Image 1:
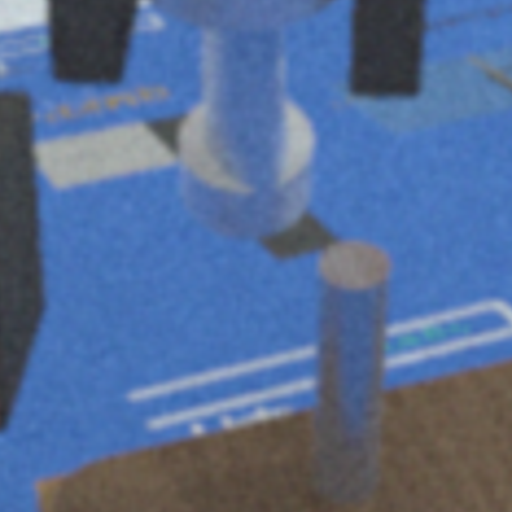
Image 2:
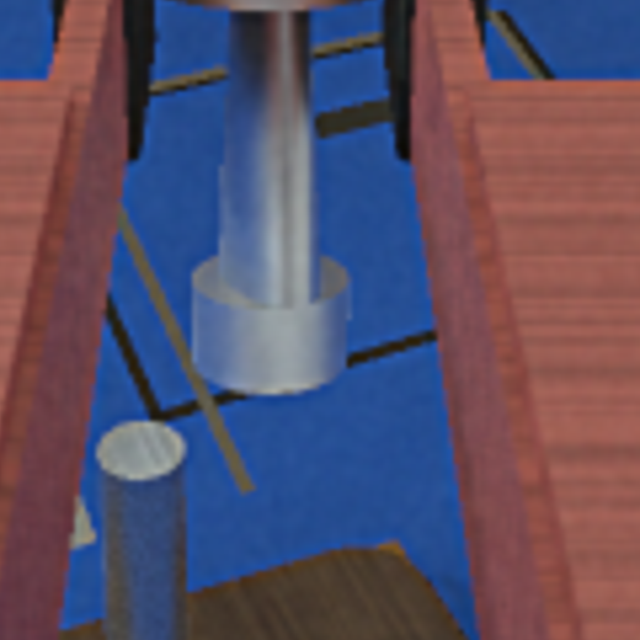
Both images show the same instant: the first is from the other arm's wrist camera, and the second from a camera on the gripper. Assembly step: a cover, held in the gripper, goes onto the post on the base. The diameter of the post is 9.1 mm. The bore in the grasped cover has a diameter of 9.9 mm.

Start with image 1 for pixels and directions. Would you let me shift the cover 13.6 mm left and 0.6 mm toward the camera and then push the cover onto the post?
Not yet. That move goes the wrong way. Swing the cover's back end 12° away from the camera, pivoting on its leading end. Shift the cover 13.6 mm right and 0.6 mm toward the camera. Then guide it straight on.
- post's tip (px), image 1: [354, 264]
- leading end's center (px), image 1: [246, 188]
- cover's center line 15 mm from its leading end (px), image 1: [245, 106]
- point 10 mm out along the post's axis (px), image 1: [357, 202]
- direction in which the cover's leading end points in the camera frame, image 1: [-0.02, 0.65, 0.76]
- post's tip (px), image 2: [140, 449]
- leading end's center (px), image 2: [270, 360]
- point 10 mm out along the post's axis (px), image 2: [138, 371]
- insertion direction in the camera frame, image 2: [0.00, 0.93, 0.38]
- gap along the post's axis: 11.3 mm
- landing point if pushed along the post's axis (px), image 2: [270, 450]
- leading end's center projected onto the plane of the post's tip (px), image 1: [246, 259]
